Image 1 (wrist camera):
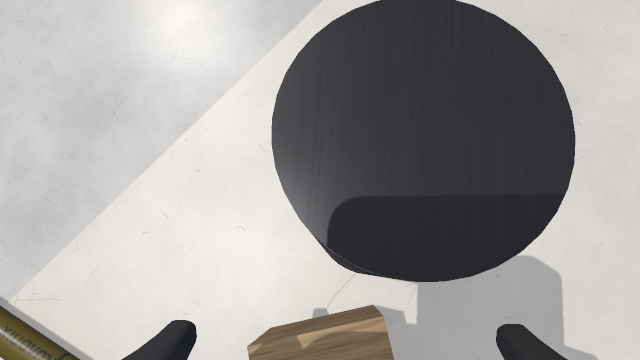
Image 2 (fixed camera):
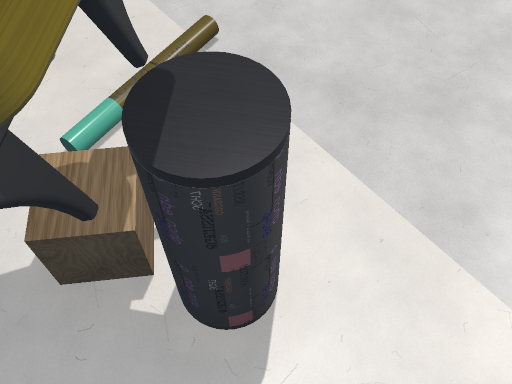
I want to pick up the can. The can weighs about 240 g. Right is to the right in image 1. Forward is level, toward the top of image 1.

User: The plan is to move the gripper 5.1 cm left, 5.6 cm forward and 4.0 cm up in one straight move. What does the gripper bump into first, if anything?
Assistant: The can

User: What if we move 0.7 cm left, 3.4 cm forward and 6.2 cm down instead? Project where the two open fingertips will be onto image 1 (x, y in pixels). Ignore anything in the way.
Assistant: (237, 219) and (412, 219)

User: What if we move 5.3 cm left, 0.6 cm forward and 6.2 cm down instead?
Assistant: (116, 292) and (293, 294)

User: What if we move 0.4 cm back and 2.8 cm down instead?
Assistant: (227, 334) and (462, 337)

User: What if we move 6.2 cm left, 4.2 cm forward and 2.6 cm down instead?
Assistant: (41, 183) and (252, 182)

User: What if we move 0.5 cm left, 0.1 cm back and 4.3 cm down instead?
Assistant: (224, 317) and (432, 319)

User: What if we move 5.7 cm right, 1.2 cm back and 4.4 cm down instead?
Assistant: (414, 351) and (634, 354)

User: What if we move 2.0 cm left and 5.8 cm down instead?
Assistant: (196, 309) and (382, 311)
